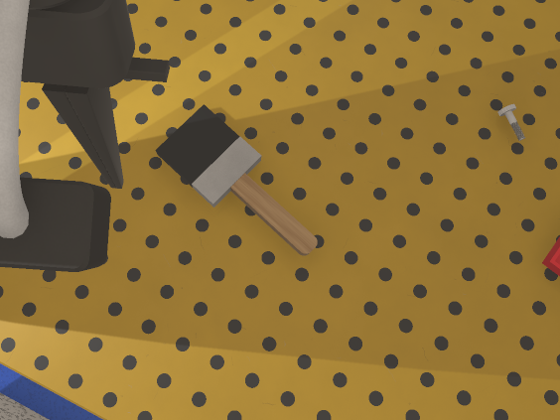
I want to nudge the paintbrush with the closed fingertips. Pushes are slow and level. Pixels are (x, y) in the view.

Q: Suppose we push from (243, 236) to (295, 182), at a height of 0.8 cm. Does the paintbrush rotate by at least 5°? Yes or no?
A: Yes
